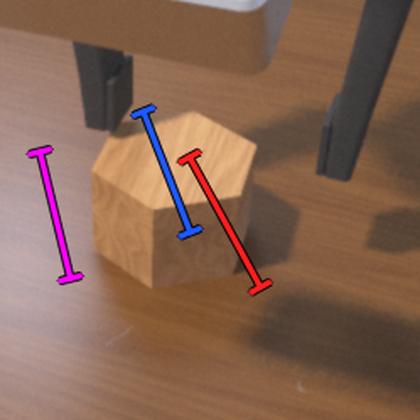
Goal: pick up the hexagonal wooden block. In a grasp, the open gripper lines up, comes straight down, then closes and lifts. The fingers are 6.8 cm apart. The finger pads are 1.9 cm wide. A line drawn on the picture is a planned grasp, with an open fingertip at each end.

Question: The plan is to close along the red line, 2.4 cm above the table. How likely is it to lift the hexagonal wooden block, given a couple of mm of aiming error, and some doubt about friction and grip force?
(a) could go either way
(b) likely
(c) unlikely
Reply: c
